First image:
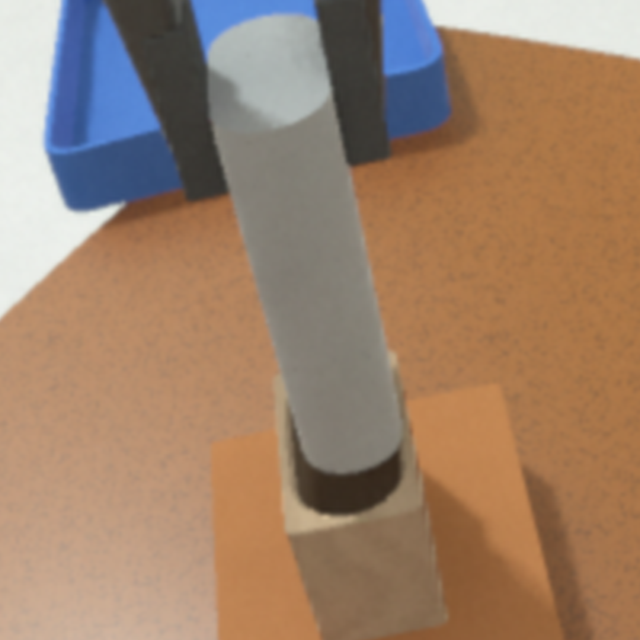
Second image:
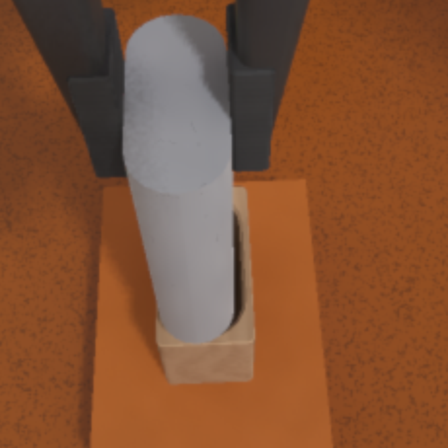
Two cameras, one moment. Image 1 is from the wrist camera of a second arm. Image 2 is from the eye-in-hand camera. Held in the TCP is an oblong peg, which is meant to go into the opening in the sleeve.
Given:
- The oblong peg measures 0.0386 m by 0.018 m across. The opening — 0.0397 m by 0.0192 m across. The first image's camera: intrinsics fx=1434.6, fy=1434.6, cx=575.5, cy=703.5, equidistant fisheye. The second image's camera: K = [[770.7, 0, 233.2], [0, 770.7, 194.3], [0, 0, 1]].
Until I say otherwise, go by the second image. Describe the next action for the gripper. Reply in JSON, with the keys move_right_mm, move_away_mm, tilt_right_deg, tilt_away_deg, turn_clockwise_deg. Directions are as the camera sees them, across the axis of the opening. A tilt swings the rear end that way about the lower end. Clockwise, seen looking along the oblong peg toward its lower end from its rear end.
{"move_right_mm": 2.2, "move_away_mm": 4.2, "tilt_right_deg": 0, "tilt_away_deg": 0, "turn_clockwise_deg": 0}
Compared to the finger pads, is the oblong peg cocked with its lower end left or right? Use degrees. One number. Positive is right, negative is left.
0
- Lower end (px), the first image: (346, 399)
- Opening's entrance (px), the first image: (343, 436)
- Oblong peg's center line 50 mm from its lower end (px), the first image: (290, 171)
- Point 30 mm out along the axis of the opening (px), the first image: (310, 307)
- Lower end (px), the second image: (195, 269)
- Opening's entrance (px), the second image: (203, 261)
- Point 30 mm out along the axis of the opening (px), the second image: (198, 203)
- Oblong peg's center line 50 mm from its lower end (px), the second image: (183, 159)
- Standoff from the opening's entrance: 5 mm
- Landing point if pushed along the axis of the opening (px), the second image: (196, 277)
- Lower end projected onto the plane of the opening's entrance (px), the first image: (351, 418)
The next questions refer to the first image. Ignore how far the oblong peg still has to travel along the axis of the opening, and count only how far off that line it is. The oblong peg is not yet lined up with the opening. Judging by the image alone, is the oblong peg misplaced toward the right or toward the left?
Toward the right
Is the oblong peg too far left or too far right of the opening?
right
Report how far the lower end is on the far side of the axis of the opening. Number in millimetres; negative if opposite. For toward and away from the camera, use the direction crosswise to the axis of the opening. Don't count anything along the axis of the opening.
4
